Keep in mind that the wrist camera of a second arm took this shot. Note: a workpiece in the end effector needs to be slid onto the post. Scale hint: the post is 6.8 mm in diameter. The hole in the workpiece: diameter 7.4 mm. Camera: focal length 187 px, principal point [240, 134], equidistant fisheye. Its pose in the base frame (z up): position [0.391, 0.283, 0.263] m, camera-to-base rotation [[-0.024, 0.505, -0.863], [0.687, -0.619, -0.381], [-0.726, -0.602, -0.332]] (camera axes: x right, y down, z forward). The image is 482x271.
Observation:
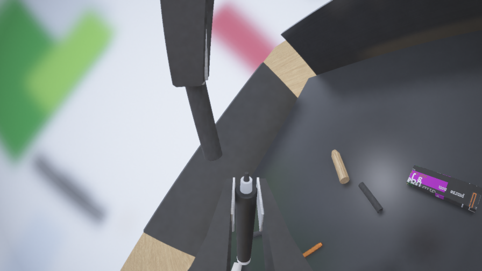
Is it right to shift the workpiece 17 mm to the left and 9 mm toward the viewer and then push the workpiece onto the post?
No. That move goes the wrong way. Swing the workpiece's rear end 9.1° to the right and 5.9° toward the viewer, pivoting on its leading end. Move the workpiece 17 mm to the right and 9 mm toward the viewer. Then push it straight on.
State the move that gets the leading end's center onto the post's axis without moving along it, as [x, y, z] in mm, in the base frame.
[7.2, 12.1, -12.8]
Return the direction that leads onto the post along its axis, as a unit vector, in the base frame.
[0.00, -0.73, -0.69]
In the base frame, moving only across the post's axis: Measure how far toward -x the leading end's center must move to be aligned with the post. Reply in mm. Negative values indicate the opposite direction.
-7
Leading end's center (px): [213, 156]
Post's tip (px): [246, 172]
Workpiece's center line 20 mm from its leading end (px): [204, 121]
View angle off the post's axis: 47.9°
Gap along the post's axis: 5 mm
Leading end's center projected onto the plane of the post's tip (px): [214, 163]
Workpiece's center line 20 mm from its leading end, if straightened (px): [210, 122]
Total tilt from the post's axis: 10.8°
